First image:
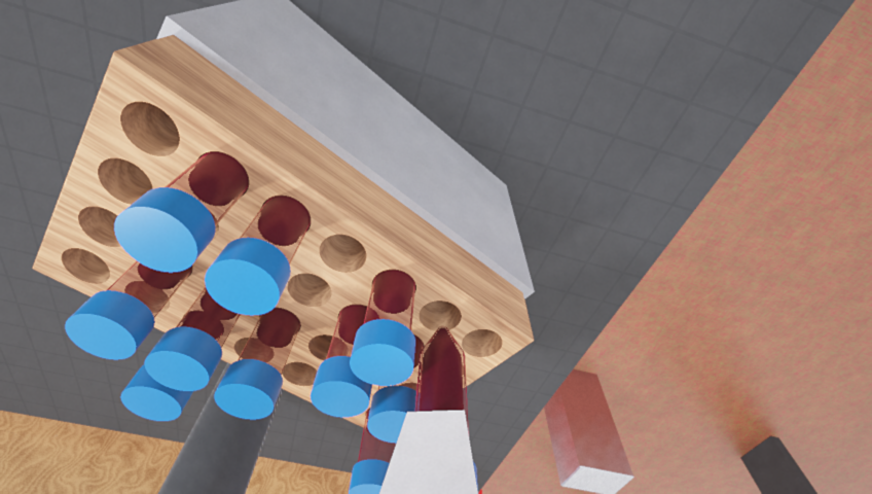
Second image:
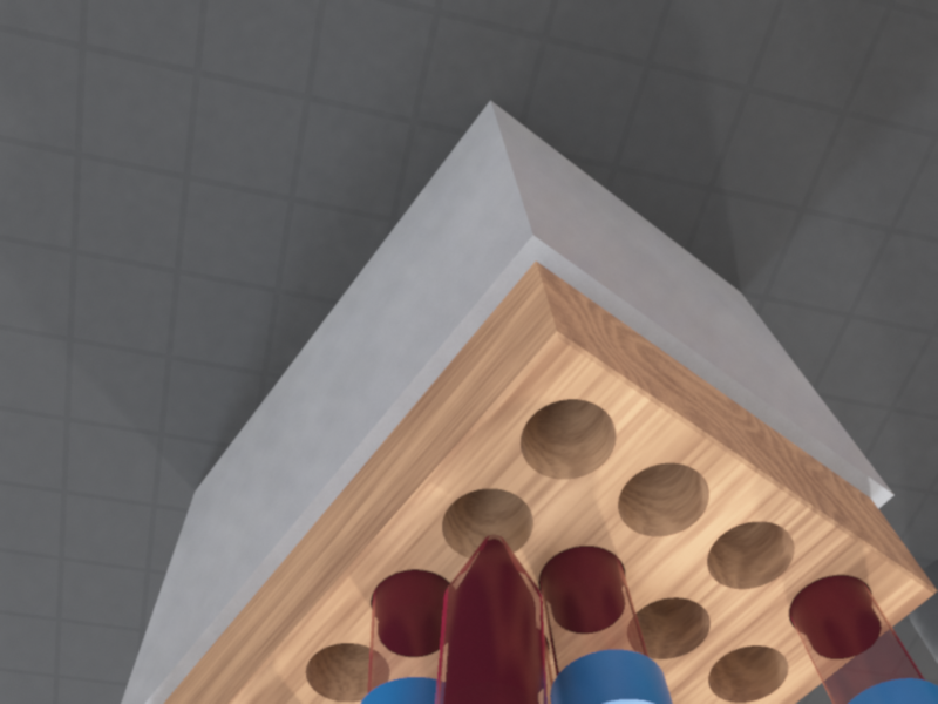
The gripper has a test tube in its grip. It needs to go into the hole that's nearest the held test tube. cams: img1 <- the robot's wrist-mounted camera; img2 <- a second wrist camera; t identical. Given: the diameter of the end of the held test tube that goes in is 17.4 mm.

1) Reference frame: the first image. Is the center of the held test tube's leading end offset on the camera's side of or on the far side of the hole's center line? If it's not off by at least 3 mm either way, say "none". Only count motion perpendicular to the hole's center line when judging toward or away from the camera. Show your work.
The first image: tip at (442, 329), hole at (440, 316)
The second image: tip at (494, 543), hole at (487, 525)
Let g be the gap along the axis, d the offset away from the first image's camera, and s the offset to the right in the first image
s ≈ 1.2 mm
In the first image it looks 5.4 mm out along the axis: 0.7 g + 0.71 d = 5.4
In the second image it looks 0.9 mm across the axis (right is positive): 1.0 d + 0.04 s = 0.9
Solving: g = 6.9 mm, d = 0.9 mm
Answer: none

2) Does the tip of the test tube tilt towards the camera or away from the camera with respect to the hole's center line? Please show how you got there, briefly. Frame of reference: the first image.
If it were straight, the test tube would be seen about 46° from end-on
It's seen about 41° from end-on
Its rear end leans 46 - 41 = 5° towards the camera, so its tip points away from the camera
Answer: Away
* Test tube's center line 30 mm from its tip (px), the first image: (441, 387)
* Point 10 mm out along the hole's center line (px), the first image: (439, 334)
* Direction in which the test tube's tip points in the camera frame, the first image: [0.04, -0.49, 0.87]
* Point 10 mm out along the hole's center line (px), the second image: (491, 559)
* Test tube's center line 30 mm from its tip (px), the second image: (491, 668)
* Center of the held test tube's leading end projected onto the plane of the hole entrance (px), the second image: (491, 520)
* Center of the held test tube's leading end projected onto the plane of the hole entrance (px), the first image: (442, 318)

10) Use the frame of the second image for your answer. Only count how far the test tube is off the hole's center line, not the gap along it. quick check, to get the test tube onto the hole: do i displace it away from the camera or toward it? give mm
away from the camera, 1.2 mm

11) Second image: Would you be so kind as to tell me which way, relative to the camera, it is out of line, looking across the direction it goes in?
Toward the camera
